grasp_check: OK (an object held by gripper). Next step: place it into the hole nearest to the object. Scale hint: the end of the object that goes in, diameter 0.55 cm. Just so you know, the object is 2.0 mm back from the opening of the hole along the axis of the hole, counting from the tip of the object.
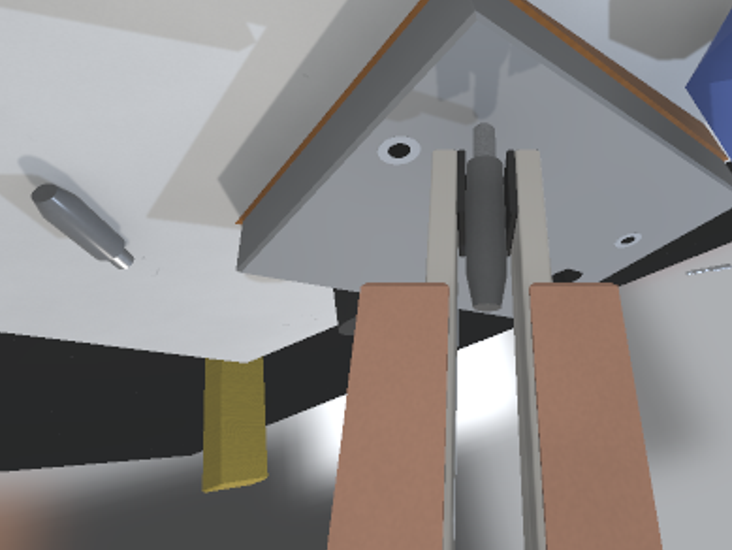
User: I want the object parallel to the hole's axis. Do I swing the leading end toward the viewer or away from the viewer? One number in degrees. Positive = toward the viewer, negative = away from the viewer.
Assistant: -6
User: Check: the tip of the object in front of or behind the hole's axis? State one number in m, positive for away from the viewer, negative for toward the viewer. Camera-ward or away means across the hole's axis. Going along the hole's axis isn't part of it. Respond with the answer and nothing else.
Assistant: -0.0047
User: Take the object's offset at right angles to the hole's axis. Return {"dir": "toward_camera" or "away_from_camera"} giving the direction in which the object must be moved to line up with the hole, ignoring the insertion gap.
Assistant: {"dir": "away_from_camera"}
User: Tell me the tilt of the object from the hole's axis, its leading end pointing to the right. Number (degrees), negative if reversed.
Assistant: 11
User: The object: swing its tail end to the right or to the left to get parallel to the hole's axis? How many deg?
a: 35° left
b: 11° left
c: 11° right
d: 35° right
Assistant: c
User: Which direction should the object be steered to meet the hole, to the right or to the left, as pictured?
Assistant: It should be steered to the left.
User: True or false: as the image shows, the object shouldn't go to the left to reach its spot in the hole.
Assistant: False
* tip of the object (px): [483, 127]
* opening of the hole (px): [399, 150]
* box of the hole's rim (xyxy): [387, 143, 410, 158]
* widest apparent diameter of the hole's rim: 23 px
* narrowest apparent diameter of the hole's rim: 15 px
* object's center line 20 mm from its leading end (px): [485, 199]
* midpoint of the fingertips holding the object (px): [484, 177]
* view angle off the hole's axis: 49°
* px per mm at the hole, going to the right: 3.9
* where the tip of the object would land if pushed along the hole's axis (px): [482, 122]
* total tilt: 12°
